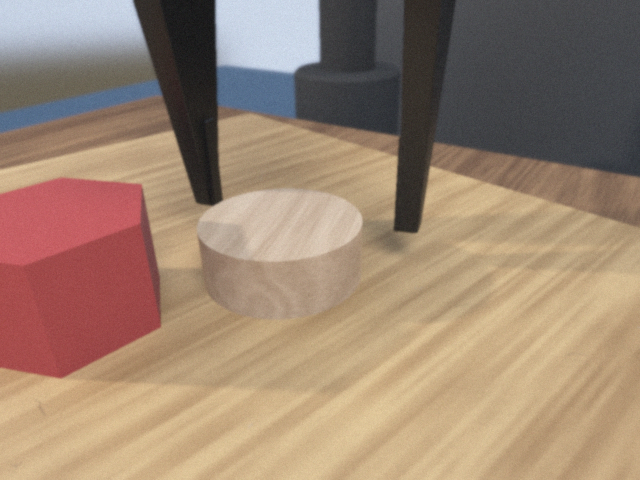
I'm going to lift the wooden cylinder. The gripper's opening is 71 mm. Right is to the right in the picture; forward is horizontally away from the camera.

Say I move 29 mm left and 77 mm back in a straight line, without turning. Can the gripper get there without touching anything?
No
